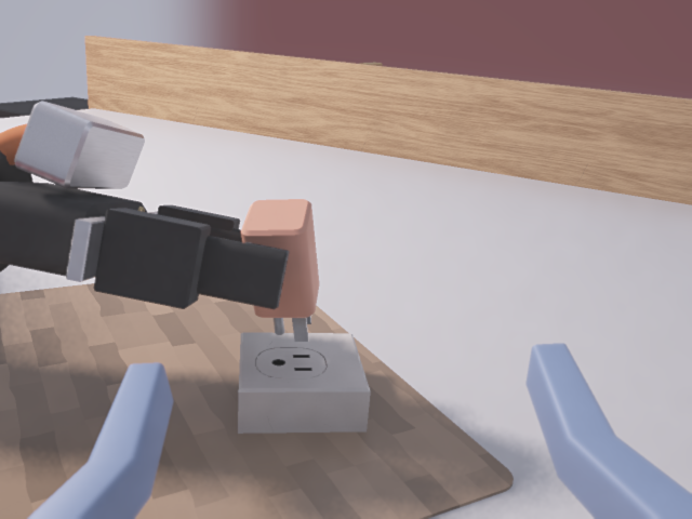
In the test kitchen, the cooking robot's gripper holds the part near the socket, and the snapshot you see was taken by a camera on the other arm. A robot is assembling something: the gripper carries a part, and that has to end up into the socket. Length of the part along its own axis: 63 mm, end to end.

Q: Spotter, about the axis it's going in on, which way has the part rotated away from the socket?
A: Clockwise

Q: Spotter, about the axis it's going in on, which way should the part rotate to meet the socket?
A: Counterclockwise

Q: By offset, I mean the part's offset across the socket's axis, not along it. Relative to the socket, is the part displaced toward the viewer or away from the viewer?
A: Away from the viewer

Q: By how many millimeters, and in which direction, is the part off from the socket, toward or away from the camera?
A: 4.4 mm away from the camera

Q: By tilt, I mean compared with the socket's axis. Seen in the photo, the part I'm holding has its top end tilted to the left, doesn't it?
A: Yes

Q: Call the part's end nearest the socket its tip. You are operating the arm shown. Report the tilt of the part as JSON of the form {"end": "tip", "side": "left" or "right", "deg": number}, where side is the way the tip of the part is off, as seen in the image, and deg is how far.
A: {"end": "tip", "side": "right", "deg": 8.1}

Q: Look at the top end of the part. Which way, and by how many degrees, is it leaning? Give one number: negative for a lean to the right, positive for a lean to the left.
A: +8.1°

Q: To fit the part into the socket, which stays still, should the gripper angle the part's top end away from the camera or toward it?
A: Angle the top end 13.2 degrees away from the camera.
